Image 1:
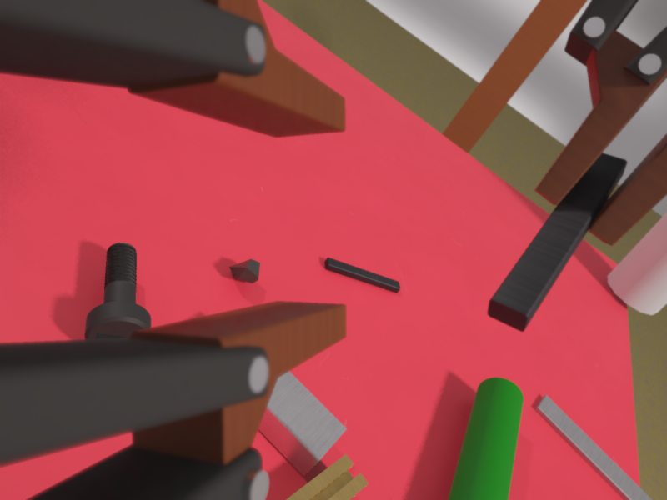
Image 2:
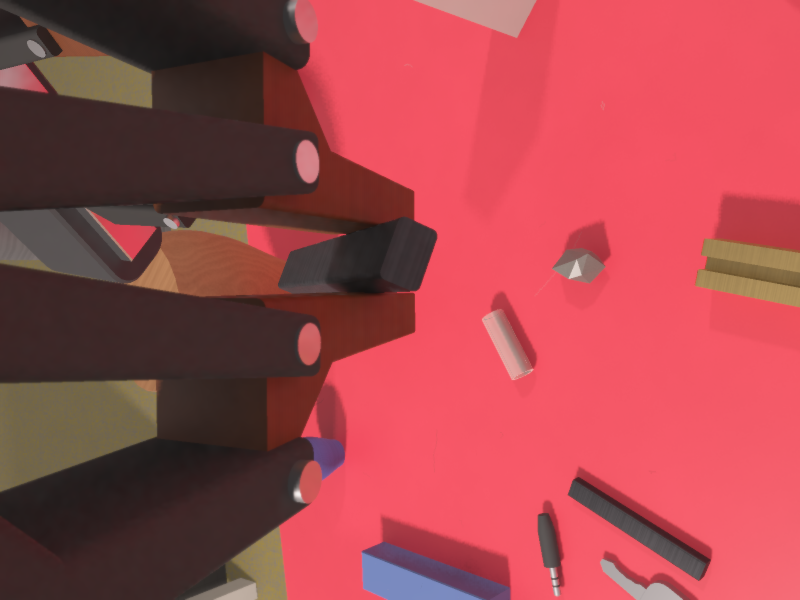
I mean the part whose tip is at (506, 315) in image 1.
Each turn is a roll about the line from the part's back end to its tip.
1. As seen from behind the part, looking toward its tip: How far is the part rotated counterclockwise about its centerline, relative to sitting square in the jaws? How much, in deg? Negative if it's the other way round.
-22
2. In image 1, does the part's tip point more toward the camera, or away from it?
Toward
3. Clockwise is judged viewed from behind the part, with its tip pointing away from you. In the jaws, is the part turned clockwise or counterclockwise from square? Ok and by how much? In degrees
Clockwise, 22 degrees
